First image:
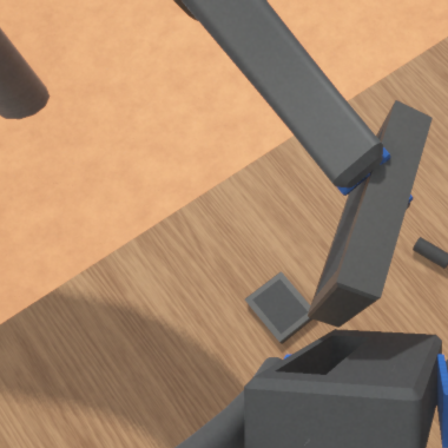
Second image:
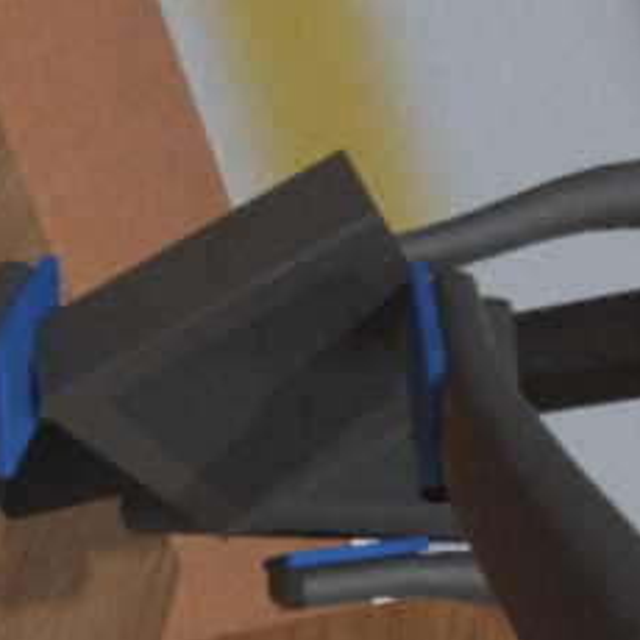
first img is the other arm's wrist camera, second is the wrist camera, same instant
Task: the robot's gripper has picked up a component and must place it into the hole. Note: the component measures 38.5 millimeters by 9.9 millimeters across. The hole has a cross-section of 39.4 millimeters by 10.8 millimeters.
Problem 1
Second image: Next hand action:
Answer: Tilt the component's rear end 25.6 deg to the right and 9.9 deg toward the bottom of the picture, pivoting on its leading end. Twist it 25.7 deg clockwise, as seen from its rear end. Shift the component 2 mm to the right and 1 mm toward the bottom of the picture. Then push it straight in.
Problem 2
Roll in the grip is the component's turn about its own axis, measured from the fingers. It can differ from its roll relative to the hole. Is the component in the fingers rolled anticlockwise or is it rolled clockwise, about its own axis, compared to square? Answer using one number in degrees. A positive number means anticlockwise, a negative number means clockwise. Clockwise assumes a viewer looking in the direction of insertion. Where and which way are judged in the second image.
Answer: 24.9
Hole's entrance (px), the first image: (329,351)
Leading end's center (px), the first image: (338,310)
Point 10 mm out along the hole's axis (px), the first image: (330,310)
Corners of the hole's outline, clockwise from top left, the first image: (274,371), (332,335), (369,337), (325,374)
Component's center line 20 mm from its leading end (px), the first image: (360,238)
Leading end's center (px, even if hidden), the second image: (340,437)
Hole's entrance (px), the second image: (345,459)
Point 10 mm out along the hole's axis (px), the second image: (357,447)
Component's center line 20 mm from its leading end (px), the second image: (290,380)
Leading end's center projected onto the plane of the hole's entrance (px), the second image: (329,448)
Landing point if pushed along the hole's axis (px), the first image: (337,349)
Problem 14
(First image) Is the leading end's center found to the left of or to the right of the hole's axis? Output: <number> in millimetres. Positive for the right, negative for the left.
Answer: 2
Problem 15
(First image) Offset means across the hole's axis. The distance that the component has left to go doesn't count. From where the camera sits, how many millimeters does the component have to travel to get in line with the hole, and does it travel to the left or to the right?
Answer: 2 mm, to the left
